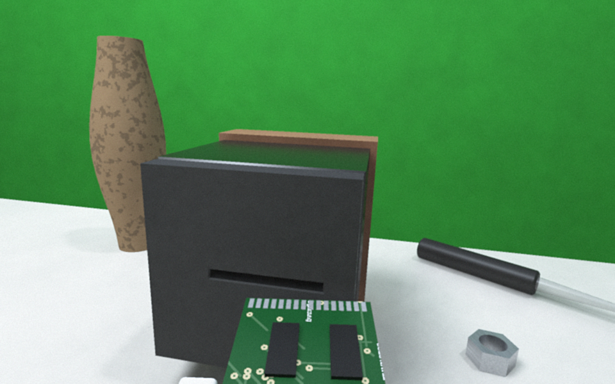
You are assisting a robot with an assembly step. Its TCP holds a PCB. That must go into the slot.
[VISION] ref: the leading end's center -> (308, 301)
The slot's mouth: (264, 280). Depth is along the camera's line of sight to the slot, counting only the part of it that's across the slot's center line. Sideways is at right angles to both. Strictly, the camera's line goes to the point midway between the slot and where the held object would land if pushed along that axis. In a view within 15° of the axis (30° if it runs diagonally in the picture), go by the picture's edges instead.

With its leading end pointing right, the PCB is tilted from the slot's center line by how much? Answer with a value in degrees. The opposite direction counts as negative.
-12
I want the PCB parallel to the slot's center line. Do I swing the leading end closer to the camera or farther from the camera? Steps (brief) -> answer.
Leading end at (308, 301)
20 mm back along its center line: (305, 362)
If it were straight, that would be at (291, 348)
The difference has a component of 6.8 px farther from the camera
At about 3.75 px/mm, that's 6.8 / 3.75 = 1.8 mm
Its back end leans asin(1.8 / 20) = 5° that way, so its leading end points closer to the camera
=> farther
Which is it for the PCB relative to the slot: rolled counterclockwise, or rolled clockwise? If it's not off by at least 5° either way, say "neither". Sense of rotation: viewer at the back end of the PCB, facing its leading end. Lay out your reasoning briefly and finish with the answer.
Across its leading end, its midline runs from (246, 299) to (370, 303)
Matched to the slot, that would run from (246, 299) to (370, 303)
So it's rolled about 0°
=> neither
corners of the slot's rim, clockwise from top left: (209, 269), (323, 283), (322, 292), (209, 278)
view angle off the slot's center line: 32°
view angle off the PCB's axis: 40°
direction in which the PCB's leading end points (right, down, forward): [0.03, -0.40, 0.92]
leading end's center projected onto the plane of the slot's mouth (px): (312, 289)
